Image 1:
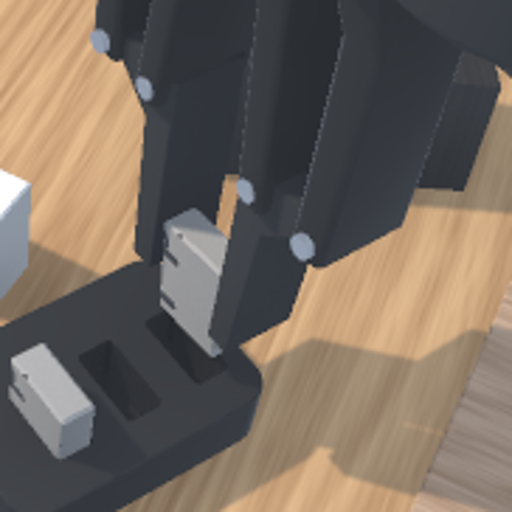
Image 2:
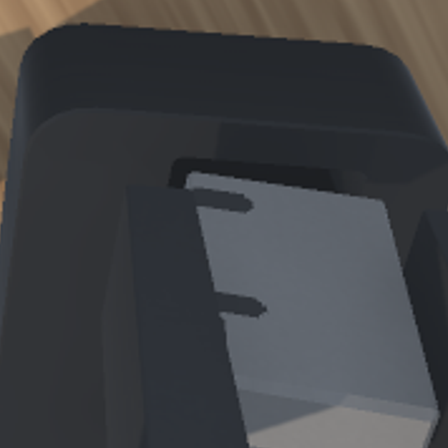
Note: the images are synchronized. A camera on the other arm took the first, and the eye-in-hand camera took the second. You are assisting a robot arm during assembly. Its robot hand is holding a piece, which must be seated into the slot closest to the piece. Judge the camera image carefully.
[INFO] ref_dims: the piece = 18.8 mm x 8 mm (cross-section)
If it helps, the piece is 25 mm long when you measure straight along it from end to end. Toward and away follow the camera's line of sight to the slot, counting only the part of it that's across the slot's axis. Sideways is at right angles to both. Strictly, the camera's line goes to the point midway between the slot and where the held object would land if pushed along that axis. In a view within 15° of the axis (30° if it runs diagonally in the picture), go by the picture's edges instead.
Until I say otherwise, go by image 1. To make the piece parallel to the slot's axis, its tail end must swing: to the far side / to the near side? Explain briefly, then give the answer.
Leading end at (199, 324)
20 mm back along its center line: (205, 257)
If it were straight, that would be at (212, 263)
The difference has a component of 5.1 px to the far side
At about 3.74 px/mm, that's 5.1 / 3.74 = 1.4 mm
Its tail end leans asin(1.4 / 20) = 4° that way, so its leading end points to the near side
Answer: near side
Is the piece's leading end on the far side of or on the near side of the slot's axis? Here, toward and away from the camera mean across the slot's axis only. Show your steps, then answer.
Image 1: leading end at (199, 324), slot at (186, 344)
Image 2: leading end at (277, 211), slot at (262, 196)
Let g be the gap along the axis, d the offset away from image 1's camera, and s the offset to the right in image 1
s ≈ 1.9 mm
In image 1 it looks 4.8 mm out along the axis: 0.61 g + 0.79 d = 4.8
In image 2 it looks 1.6 mm out along the axis: 0.7 g - 0.67 d - 0.26 s = 1.6
Solving: g = 5.1 mm, d = 2.2 mm
Answer: far side
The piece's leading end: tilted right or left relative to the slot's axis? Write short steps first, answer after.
Leading end at (199, 324)
20 mm back along its center line: (205, 257)
If it were straight, that would be at (212, 263)
The difference has a component of 7.5 px left
At about 4.95 px/mm, that's 7.5 / 4.95 = 1.5 mm
Its tail end leans asin(1.5 / 20) = 4° that way, so its leading end points right
Answer: right
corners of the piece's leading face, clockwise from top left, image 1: (163, 306), (187, 293), (236, 343), (212, 356)
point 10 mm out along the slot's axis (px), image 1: (192, 316)
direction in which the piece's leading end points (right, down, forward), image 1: [0.05, 0.67, 0.74]
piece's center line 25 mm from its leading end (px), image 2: (311, 426)
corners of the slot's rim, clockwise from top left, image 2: (173, 156), (368, 171), (348, 236), (160, 220)
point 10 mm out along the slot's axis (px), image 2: (283, 269)
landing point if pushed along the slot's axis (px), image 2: (266, 175)
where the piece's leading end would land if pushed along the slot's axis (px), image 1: (196, 338)
